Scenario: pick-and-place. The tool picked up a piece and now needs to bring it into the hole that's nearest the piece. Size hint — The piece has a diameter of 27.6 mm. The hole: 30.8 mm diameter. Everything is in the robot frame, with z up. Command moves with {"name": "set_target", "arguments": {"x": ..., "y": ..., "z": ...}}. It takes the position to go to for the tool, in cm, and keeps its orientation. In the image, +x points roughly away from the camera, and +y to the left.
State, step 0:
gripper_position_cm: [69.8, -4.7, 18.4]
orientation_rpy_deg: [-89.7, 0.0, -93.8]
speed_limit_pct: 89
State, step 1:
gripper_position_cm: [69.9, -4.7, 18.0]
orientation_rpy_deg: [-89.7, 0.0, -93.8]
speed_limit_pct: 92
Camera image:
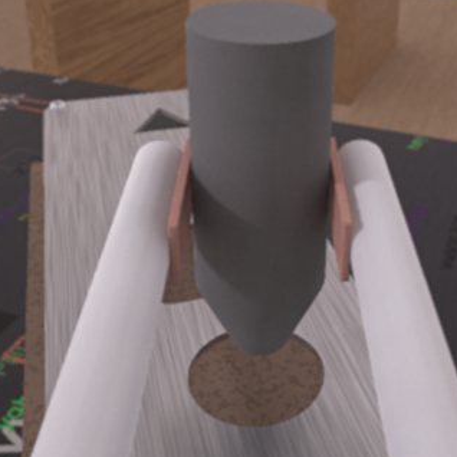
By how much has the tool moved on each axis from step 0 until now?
[0.1, 0.0, -0.4]

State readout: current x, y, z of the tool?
[69.9, -4.7, 18.0]

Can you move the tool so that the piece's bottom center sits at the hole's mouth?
{"name": "set_target", "arguments": {"x": 69.9, "y": -4.6, "z": 17.0}}

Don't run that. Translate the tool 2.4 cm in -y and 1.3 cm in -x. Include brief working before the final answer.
Now at [69.9, -4.7, 18.0]
Move by [-1.3, -2.4, 0.0]
x: 69.9 - 1.3 = 68.6
y: -4.7 - 2.4 = -7.1
z: 18.0 + 0.0 = 18.0
Answer: {"name": "set_target", "arguments": {"x": 68.6, "y": -7.1, "z": 18.0}}
